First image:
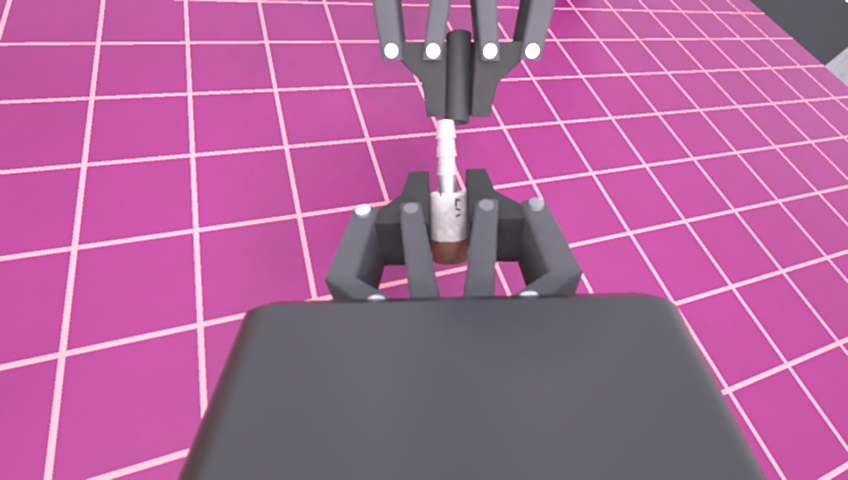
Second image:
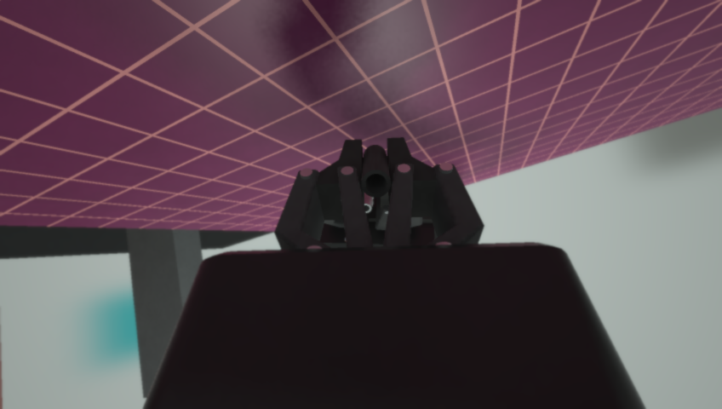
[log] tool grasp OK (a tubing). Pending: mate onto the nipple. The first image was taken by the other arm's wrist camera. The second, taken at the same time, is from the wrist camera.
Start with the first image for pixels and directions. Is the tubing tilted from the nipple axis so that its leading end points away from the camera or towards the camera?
Towards

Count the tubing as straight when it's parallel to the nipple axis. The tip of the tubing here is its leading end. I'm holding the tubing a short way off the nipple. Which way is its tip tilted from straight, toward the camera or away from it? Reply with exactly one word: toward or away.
toward

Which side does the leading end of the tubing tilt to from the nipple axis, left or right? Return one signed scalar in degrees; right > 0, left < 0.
-3

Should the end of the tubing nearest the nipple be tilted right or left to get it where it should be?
right

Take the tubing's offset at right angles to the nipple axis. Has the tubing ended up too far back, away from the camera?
Yes

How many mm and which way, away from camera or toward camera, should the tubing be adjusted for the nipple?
29.5 mm toward the camera.

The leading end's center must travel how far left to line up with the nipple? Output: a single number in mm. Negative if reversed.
4.4

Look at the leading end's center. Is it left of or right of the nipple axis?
Right

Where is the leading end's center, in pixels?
(457, 122)

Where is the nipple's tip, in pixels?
(445, 120)

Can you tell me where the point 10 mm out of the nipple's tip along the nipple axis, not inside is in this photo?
(444, 89)

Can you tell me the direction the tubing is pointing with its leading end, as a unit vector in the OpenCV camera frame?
[-0.01, 1.00, 0.08]

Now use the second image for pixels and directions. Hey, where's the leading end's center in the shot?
(374, 155)

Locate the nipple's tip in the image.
(365, 208)

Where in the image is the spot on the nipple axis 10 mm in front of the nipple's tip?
(364, 220)

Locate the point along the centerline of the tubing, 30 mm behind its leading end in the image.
(375, 178)

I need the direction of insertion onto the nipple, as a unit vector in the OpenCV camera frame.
[0.08, -0.55, 0.83]

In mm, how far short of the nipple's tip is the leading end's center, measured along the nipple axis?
1.0 mm

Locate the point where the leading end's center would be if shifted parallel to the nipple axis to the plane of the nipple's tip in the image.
(375, 155)

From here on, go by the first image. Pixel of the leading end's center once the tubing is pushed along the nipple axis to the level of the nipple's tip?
(457, 125)
